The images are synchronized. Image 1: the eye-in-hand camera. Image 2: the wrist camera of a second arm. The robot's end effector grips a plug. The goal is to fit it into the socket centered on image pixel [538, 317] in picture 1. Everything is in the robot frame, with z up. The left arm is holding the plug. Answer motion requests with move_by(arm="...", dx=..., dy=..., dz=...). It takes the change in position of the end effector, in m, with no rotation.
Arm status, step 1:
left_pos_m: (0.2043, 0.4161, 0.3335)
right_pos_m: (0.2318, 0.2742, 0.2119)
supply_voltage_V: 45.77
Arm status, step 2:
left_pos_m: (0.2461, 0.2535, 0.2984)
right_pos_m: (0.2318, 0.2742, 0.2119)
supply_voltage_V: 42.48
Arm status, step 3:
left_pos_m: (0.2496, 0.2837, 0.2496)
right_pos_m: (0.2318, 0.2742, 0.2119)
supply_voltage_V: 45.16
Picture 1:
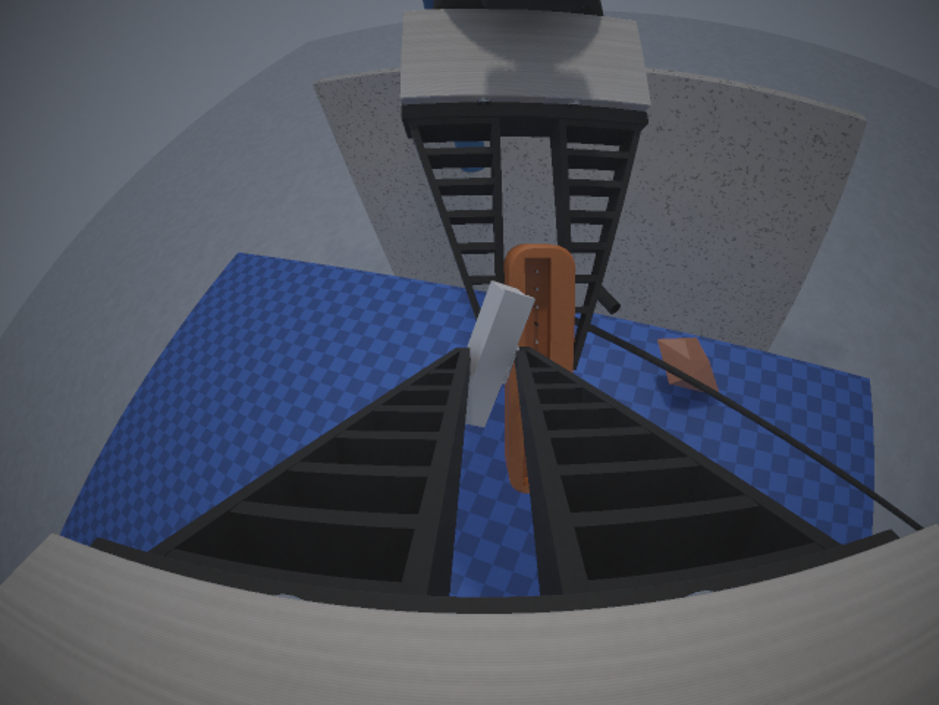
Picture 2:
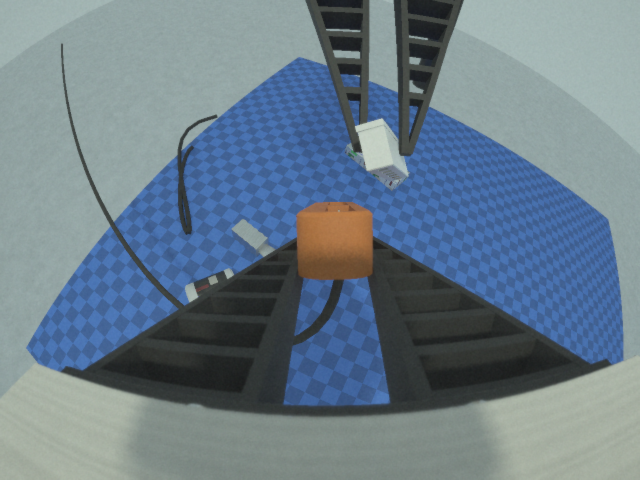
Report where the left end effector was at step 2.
(0.2461, 0.2535, 0.2984)
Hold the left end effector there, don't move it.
move_by(arm="left", dx=0.0000, dy=0.0000, dz=0.0000)
